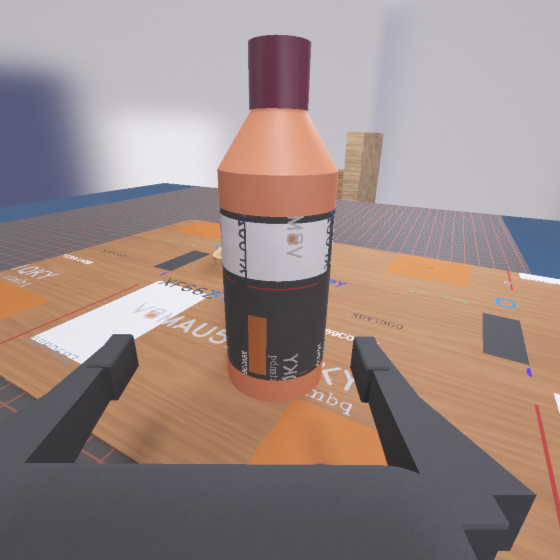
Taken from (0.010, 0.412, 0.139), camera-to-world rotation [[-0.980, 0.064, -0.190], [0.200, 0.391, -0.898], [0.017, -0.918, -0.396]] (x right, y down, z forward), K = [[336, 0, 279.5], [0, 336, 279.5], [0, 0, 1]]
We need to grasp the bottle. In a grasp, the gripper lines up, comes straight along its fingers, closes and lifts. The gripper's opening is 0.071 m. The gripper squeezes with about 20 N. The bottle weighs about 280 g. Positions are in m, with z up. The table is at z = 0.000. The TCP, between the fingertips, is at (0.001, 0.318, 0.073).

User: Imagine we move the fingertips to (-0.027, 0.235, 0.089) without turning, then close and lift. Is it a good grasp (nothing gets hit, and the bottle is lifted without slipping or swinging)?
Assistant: Yes.

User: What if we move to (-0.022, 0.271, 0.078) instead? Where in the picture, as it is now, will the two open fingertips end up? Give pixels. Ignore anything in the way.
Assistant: (208, 277) and (361, 279)

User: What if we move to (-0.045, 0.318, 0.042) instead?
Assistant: (273, 403) and (452, 404)

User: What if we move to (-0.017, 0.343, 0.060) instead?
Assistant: (194, 429) and (437, 431)

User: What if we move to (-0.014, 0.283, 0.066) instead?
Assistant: (191, 312) and (351, 313)

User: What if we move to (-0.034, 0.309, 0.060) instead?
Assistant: (242, 354) and (423, 355)

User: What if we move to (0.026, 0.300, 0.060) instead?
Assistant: (82, 355) and (270, 357)

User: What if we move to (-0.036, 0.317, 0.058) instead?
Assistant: (251, 371) and (441, 373)

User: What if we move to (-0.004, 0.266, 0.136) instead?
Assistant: (150, 139) and (328, 142)
